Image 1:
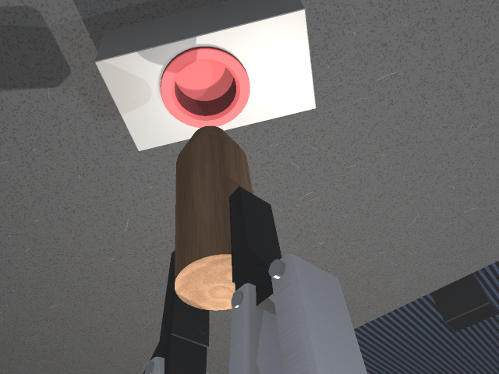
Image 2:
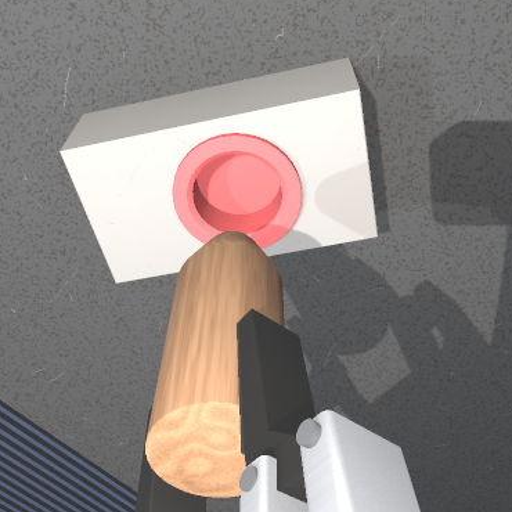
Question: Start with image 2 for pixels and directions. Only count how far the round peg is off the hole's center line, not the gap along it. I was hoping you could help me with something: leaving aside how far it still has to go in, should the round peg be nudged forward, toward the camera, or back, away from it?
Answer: back
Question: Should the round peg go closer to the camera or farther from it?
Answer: Farther
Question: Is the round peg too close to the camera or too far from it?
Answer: Too close
